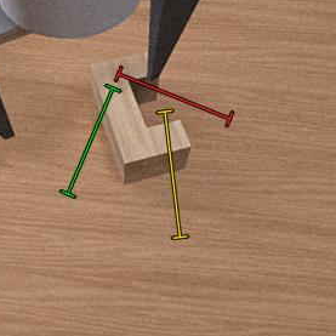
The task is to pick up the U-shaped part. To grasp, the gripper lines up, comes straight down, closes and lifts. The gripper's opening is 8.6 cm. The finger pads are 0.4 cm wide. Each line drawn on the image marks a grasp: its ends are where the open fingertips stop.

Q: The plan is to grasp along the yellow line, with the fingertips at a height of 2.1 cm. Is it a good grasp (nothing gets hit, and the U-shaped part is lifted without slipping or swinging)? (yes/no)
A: yes
